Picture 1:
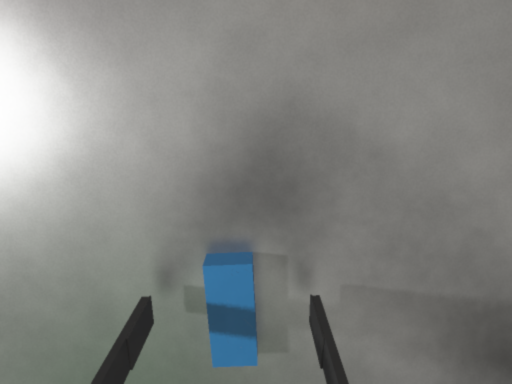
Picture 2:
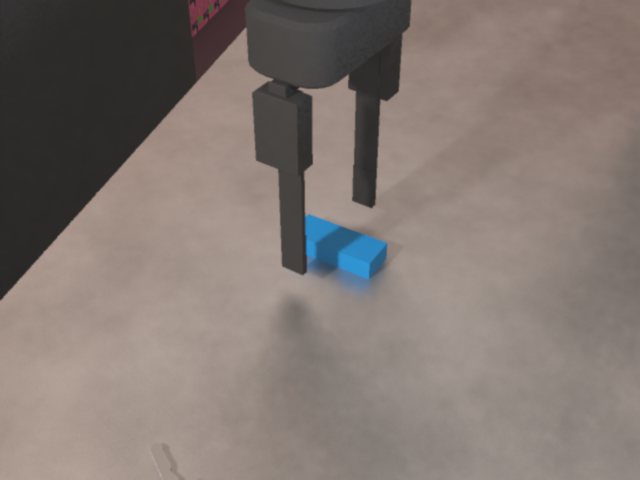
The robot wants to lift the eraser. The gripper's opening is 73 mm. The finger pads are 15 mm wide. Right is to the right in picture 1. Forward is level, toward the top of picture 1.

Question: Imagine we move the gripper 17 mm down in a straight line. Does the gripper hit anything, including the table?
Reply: Yes.
